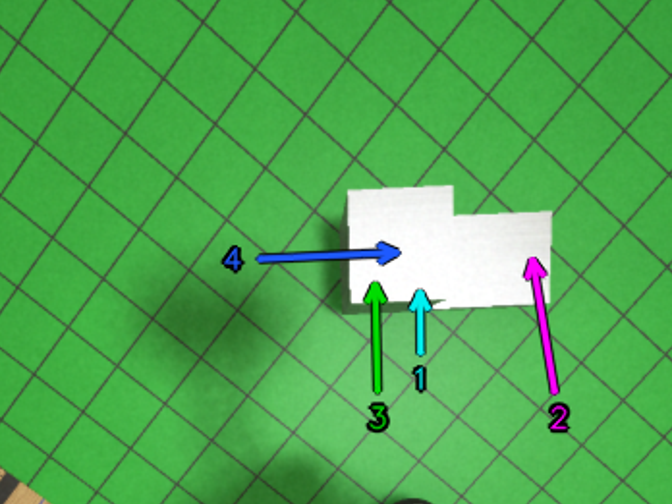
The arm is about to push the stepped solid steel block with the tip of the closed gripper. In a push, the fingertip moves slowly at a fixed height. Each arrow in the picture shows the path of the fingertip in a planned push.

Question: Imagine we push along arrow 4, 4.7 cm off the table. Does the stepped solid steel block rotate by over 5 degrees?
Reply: No
